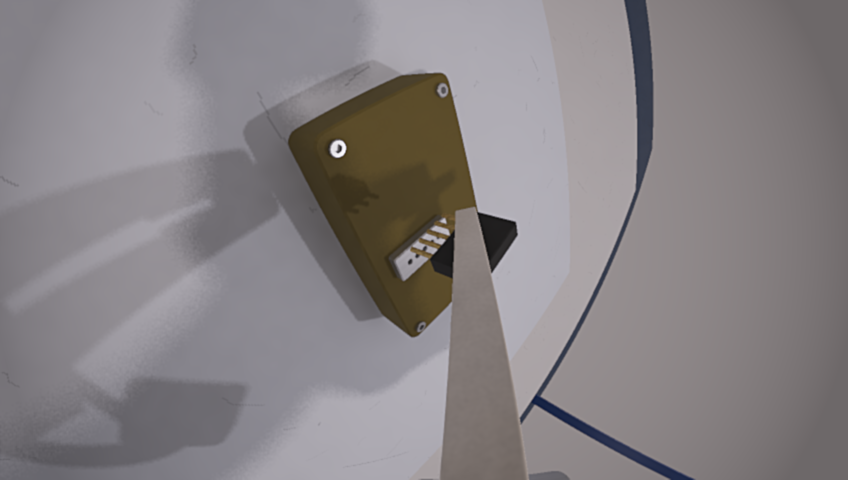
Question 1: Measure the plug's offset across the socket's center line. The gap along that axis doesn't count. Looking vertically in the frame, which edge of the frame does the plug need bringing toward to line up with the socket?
The bottom edge
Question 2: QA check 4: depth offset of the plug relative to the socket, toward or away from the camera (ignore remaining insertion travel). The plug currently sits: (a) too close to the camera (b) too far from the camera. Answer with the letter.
a
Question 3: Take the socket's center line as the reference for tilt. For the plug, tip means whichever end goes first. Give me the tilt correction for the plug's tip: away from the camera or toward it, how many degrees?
Away from the camera, 3°
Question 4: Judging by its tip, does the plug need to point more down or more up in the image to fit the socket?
up
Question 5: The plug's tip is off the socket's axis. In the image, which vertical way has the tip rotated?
Down
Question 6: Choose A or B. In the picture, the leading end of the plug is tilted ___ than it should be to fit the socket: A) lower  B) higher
A
